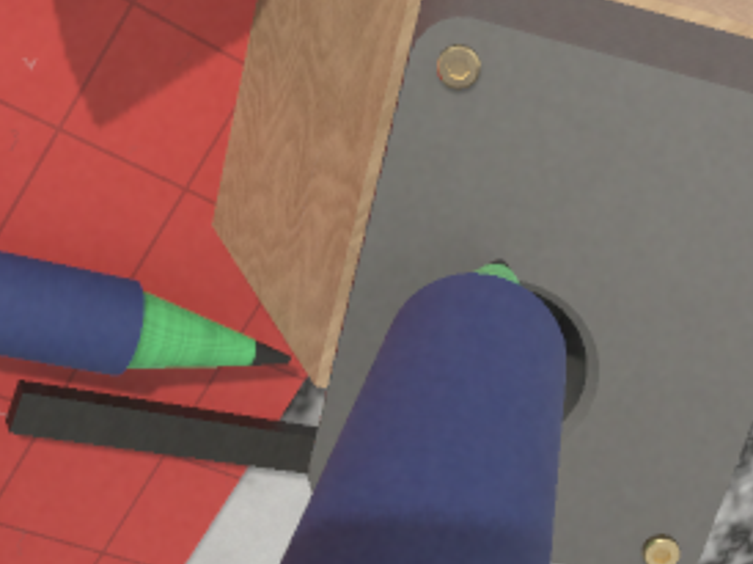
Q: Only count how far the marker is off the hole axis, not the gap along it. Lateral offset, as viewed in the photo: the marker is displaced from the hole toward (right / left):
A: Right
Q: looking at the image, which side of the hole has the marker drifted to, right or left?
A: right
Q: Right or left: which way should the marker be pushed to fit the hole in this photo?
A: It should be pushed to the left.
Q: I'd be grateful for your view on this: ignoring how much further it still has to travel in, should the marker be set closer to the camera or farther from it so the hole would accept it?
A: farther
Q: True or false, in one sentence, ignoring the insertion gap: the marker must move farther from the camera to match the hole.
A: True, it must move farther from the camera.
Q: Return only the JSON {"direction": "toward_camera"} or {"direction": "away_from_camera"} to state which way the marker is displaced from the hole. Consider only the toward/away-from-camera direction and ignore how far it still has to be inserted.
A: {"direction": "toward_camera"}
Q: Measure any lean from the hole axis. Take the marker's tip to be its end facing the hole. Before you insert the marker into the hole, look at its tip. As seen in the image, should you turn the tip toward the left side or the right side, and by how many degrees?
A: The left side, 5 degrees
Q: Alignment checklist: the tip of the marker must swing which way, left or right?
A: left
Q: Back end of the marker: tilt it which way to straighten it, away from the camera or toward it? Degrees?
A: Away from the camera, 5°
